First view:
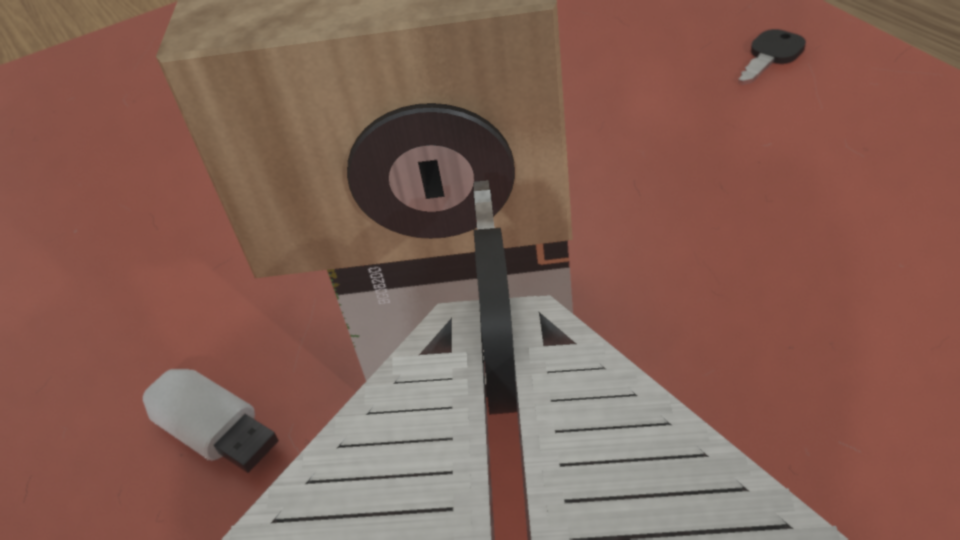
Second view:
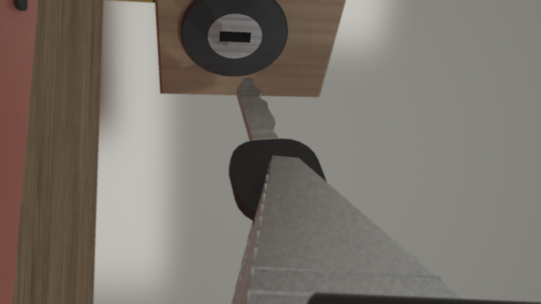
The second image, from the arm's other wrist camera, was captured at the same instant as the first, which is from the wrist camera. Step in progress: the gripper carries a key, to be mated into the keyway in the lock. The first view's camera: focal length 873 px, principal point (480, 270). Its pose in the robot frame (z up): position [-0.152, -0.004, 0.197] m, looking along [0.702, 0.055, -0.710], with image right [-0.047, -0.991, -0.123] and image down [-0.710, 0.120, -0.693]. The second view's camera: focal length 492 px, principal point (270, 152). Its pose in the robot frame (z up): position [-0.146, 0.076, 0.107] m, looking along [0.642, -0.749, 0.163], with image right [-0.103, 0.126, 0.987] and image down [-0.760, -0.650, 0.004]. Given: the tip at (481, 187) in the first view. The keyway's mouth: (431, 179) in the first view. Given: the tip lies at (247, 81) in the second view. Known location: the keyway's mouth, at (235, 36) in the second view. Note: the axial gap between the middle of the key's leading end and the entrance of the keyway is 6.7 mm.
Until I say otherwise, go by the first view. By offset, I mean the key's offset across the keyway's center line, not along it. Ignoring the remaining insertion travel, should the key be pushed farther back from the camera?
Yes.
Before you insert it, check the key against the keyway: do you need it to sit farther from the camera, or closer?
Farther
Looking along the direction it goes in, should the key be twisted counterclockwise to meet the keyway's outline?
Yes.
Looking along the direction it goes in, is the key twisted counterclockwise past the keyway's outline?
No.
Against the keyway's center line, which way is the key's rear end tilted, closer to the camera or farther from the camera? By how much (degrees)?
closer, 8 degrees
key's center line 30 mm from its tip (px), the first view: (495, 330)
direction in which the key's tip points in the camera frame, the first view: [-0.05, -0.60, 0.80]
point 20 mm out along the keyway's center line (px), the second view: (240, 97)
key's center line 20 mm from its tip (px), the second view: (268, 147)
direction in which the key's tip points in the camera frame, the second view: [-0.24, -0.77, 0.59]
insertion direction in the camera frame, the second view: [-0.10, -0.76, 0.64]
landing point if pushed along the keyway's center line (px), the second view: (245, 62)
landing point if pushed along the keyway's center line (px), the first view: (479, 156)
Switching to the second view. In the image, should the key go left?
Yes
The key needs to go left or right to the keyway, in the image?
Left
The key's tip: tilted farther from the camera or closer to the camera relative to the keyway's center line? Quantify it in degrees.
closer, 3 degrees
